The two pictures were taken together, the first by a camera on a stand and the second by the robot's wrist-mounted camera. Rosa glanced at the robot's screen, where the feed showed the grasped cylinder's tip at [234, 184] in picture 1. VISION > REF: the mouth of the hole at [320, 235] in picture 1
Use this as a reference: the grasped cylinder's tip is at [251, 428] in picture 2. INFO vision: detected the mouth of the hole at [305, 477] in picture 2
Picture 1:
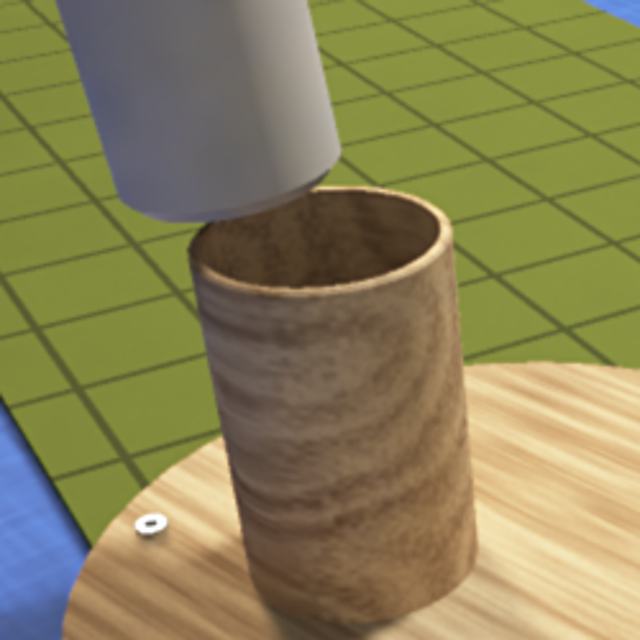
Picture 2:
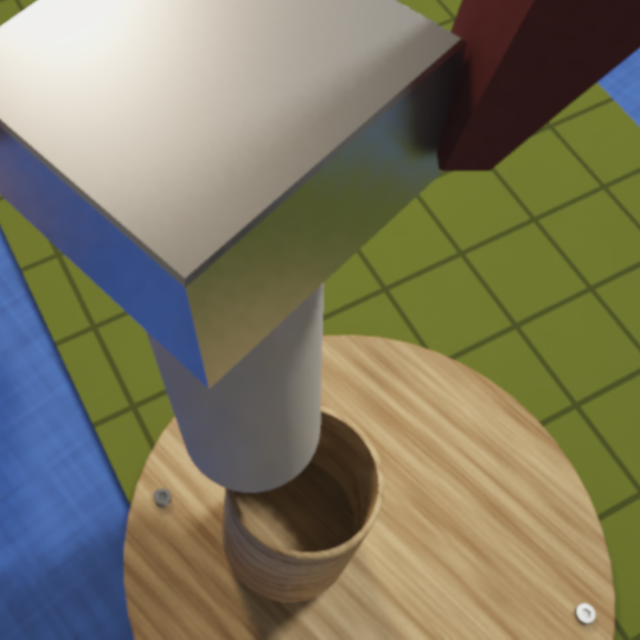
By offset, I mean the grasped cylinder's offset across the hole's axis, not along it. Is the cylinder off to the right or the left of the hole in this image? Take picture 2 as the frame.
The left
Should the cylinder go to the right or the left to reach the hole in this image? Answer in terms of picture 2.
The right
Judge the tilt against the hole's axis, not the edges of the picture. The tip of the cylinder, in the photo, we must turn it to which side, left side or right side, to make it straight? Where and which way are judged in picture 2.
left
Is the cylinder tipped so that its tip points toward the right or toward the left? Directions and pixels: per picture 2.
Its tip points toward the right.
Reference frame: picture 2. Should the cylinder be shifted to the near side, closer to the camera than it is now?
Yes
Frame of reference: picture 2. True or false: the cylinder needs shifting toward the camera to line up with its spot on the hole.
True
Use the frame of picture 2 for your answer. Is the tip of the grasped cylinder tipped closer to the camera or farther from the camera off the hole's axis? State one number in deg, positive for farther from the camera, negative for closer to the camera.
0
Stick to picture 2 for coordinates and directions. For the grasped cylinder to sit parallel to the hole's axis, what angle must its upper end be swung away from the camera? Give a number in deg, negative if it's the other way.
0
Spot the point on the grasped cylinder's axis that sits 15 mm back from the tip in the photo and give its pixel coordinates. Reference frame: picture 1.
[201, 65]
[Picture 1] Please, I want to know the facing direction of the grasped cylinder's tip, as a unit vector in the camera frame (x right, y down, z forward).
[0.13, 0.80, 0.58]
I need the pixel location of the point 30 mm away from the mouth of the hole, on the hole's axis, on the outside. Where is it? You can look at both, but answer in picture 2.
[322, 427]
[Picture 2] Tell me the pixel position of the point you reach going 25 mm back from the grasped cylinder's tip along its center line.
[243, 378]
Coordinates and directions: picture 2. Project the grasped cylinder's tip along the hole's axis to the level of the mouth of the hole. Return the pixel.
[250, 433]
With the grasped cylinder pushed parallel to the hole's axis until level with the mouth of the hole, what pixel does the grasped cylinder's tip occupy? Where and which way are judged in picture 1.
[238, 210]
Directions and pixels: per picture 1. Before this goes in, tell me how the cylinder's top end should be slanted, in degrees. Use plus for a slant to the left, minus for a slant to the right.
-6°
